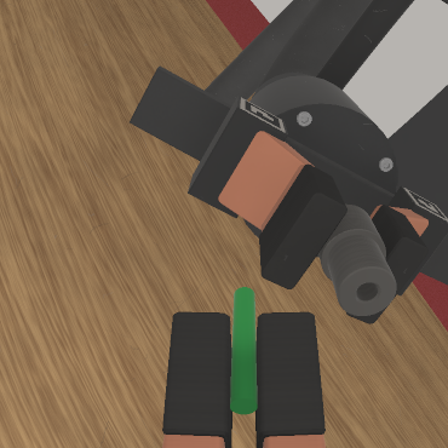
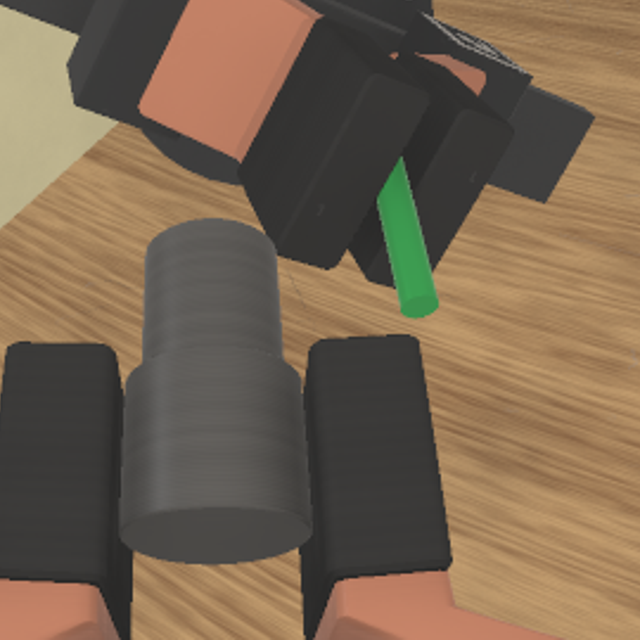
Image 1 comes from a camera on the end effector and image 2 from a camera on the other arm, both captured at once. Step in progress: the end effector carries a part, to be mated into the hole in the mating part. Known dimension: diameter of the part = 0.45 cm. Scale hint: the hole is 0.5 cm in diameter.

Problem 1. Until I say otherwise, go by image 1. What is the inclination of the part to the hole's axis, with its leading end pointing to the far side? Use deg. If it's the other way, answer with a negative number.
-4
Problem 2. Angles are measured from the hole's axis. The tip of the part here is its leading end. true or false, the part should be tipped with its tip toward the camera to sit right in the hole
false
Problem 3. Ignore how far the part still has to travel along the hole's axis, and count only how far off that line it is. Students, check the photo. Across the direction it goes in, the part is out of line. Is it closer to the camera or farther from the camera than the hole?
Closer
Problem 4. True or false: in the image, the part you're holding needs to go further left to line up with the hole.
False
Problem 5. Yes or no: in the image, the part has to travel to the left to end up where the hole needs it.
No
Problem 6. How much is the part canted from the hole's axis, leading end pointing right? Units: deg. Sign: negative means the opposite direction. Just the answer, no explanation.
1
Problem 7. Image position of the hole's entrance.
(367, 293)
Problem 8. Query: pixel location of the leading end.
(244, 295)
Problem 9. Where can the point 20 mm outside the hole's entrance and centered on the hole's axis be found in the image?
(389, 349)
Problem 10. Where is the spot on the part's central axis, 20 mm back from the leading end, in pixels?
(243, 360)
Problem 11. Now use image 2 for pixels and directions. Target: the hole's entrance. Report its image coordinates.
(210, 255)
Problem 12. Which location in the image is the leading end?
(420, 307)
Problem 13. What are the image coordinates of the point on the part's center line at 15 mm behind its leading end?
(397, 211)
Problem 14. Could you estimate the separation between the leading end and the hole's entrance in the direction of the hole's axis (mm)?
0
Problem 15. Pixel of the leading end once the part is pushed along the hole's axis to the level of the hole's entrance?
(420, 309)
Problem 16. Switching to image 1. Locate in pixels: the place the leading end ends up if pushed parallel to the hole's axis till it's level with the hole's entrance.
(244, 294)
